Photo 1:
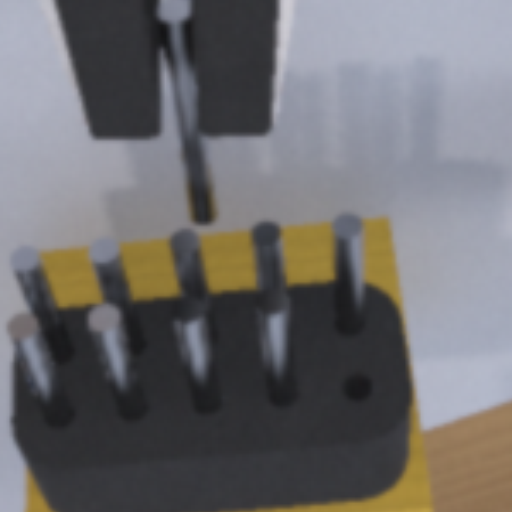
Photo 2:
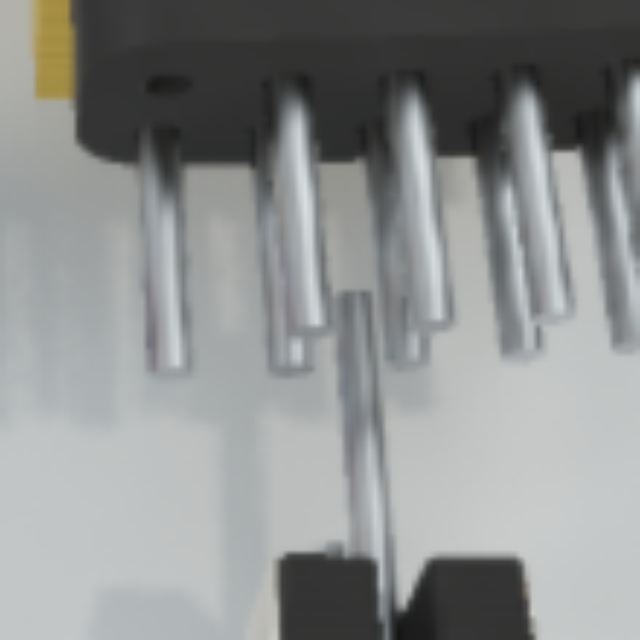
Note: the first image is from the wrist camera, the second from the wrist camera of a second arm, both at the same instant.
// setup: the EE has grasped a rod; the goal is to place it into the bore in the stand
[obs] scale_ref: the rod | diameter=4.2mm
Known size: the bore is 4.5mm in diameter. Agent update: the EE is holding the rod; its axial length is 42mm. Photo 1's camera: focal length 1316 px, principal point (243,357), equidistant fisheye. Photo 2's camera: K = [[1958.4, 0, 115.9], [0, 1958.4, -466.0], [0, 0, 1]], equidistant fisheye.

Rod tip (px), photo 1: (203,214)
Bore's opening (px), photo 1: (357,387)
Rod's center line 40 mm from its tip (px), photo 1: (176,22)
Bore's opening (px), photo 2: (167,85)
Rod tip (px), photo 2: (352,297)
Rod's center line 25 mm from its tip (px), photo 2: (371,537)
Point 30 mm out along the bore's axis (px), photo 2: (187,401)
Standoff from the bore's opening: 12.8 mm
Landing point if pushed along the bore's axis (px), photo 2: (339,181)
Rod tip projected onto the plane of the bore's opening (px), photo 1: (212,264)
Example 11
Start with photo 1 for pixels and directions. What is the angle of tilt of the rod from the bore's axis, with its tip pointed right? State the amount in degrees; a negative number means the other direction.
-1
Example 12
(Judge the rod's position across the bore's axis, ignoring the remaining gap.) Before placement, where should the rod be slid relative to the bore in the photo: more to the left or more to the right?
It should be slid more to the right.
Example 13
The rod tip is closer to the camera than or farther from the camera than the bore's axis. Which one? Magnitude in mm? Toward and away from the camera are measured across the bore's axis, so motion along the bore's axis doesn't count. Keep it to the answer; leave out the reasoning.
Farther, 24.1 mm
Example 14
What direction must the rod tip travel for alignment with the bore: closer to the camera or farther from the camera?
Closer
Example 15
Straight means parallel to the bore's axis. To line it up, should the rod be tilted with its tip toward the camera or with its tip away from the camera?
Tilt it 2° with its tip toward the camera.
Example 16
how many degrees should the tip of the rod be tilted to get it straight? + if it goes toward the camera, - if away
+2°
